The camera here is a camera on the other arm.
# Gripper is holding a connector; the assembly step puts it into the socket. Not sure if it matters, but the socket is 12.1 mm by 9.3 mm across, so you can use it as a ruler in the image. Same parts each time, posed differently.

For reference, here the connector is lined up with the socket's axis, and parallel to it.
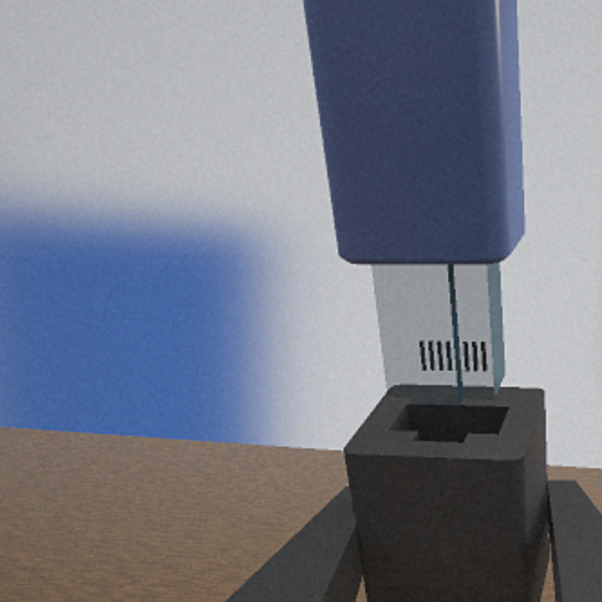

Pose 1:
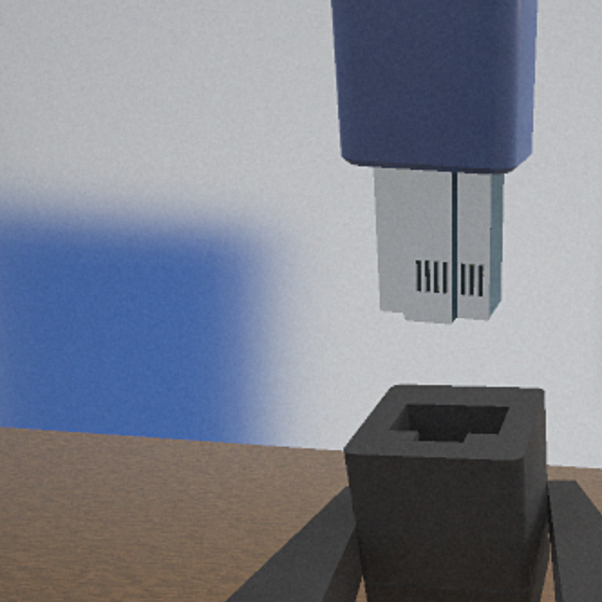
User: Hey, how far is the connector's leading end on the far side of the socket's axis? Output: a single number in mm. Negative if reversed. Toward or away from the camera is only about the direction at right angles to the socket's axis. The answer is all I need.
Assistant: 3
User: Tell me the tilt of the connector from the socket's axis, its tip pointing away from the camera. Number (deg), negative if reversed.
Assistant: 1
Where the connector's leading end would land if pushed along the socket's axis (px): (450, 408)

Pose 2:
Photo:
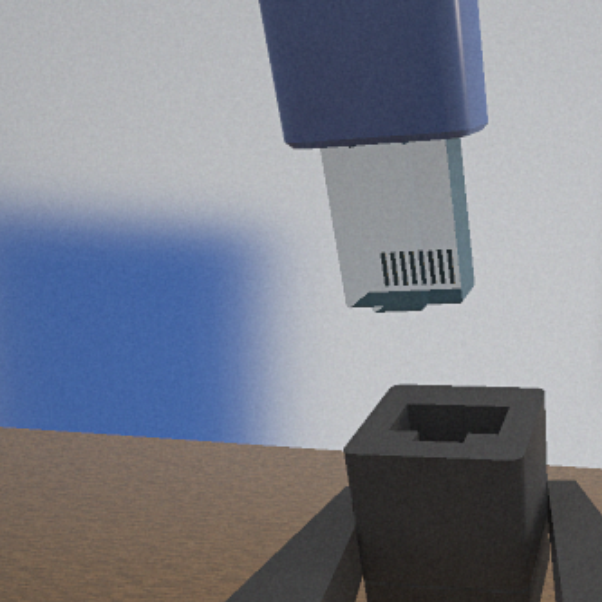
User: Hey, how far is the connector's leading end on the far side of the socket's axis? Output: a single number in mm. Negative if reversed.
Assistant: -2
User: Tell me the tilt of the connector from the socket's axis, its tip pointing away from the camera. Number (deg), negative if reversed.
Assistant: -3
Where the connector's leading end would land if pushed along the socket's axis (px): (426, 428)

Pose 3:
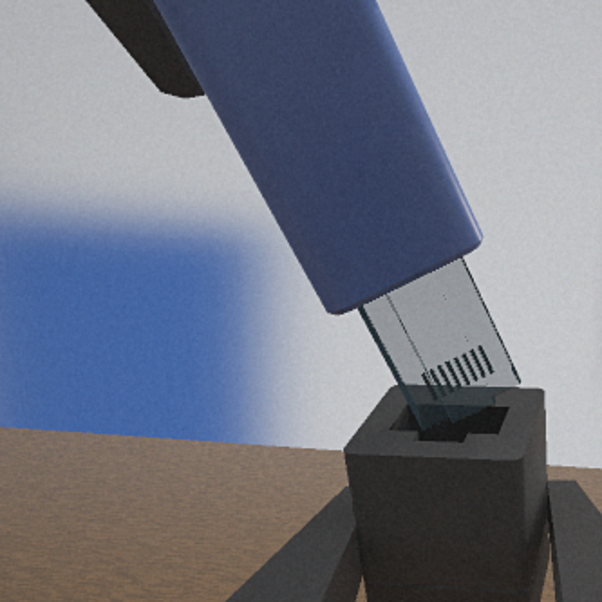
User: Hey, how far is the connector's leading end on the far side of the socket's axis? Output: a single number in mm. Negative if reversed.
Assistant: -1
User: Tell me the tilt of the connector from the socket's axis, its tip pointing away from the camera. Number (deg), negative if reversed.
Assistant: -5
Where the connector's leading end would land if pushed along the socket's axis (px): (471, 419)

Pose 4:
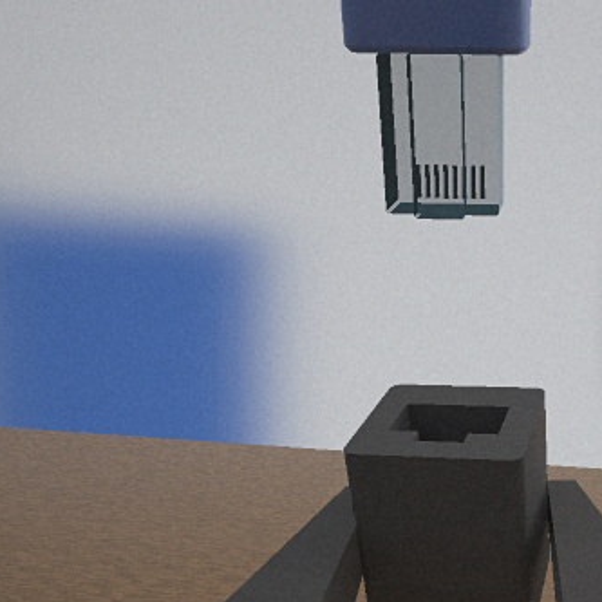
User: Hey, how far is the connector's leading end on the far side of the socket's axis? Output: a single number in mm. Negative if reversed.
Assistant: 6
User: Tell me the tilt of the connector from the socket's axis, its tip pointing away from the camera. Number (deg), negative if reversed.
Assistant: 1
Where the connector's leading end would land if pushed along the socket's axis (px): (461, 394)
